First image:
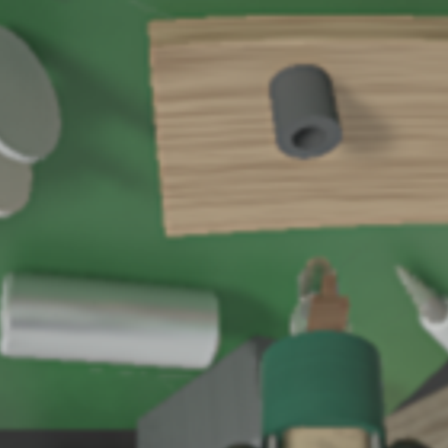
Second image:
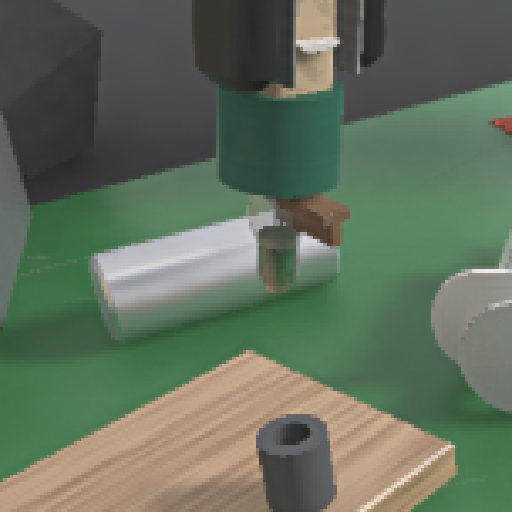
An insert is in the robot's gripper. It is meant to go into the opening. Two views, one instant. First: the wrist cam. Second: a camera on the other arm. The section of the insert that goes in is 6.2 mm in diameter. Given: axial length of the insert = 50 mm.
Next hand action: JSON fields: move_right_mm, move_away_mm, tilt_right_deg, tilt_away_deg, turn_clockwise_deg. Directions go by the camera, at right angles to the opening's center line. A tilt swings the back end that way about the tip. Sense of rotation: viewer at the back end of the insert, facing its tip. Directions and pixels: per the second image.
{"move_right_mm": -1.7, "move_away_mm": -0.9, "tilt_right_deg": -9, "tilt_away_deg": 1, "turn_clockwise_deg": 0}
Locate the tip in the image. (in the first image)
x=318, y=263
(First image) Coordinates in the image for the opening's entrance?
x=309, y=138
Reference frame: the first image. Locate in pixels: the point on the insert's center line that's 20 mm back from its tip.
x=321, y=368
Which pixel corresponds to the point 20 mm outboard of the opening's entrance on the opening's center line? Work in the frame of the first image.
x=323, y=227
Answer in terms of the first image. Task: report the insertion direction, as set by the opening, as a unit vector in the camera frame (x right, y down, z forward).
[-0.12, -0.93, 0.35]
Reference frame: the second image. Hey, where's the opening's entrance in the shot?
x=291, y=434
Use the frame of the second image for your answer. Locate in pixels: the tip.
x=277, y=289
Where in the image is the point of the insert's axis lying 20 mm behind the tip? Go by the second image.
x=279, y=169
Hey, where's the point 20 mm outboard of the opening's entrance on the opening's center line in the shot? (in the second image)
x=274, y=333
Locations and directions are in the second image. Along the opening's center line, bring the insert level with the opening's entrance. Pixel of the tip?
x=301, y=429
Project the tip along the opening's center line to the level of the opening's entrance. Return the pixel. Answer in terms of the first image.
x=298, y=137
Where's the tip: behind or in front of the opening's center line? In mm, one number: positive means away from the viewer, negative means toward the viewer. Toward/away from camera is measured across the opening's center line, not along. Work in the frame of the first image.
-0.7
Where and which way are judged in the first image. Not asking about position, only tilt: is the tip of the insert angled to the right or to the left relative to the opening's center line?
Right
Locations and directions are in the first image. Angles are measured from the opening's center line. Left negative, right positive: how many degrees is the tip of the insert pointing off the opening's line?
5°
